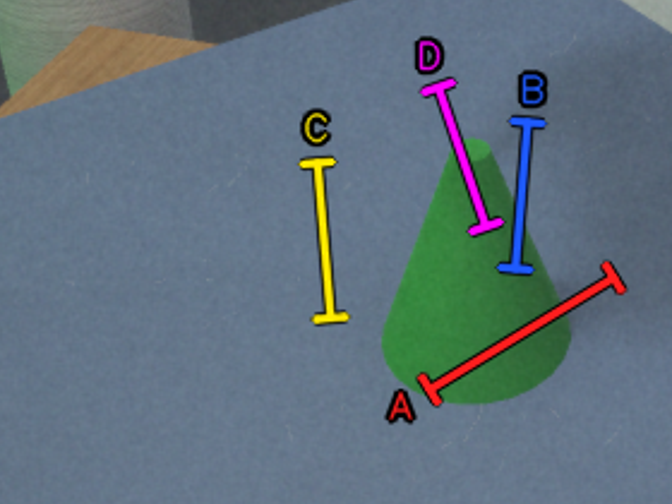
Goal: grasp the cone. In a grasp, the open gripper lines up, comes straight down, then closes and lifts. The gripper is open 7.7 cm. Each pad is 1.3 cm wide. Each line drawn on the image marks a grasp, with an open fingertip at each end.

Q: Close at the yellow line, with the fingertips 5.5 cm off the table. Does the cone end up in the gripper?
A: No.
